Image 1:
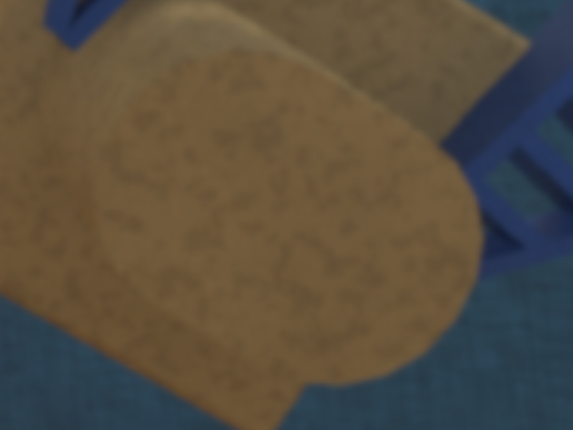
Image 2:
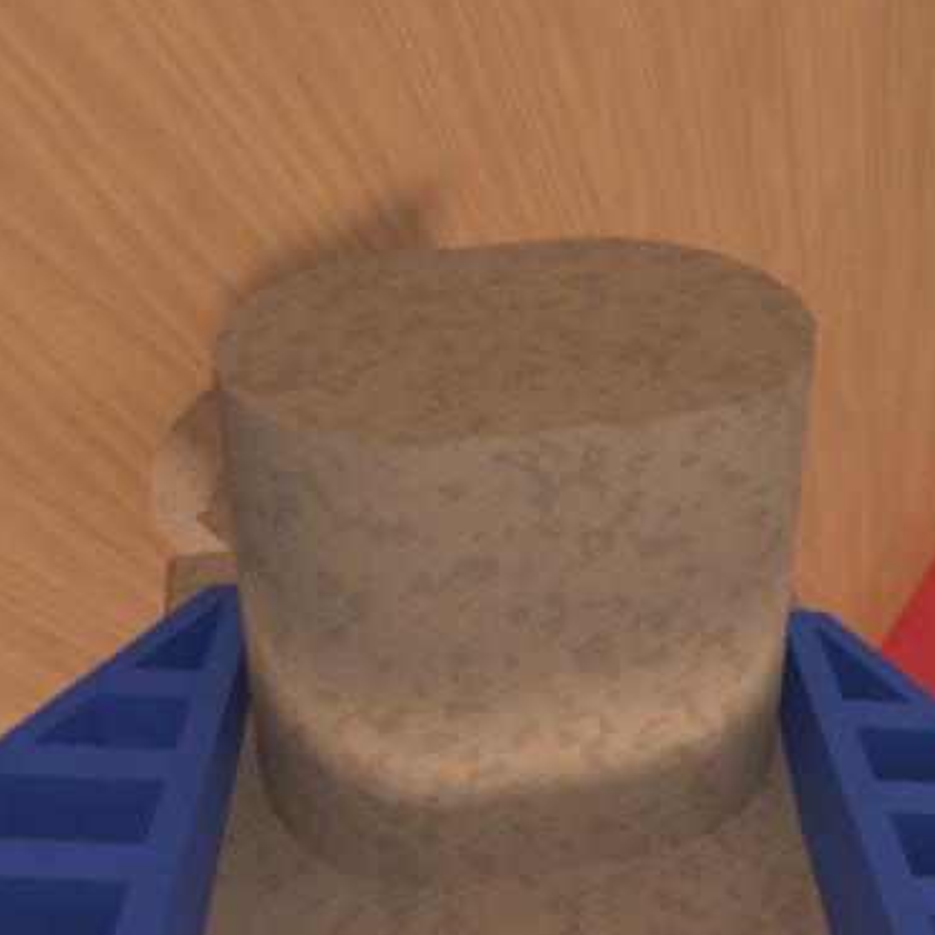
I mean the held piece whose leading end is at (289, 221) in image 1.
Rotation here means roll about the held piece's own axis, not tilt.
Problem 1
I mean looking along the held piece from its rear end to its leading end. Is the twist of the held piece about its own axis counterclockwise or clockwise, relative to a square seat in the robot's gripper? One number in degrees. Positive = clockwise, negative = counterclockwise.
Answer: 11
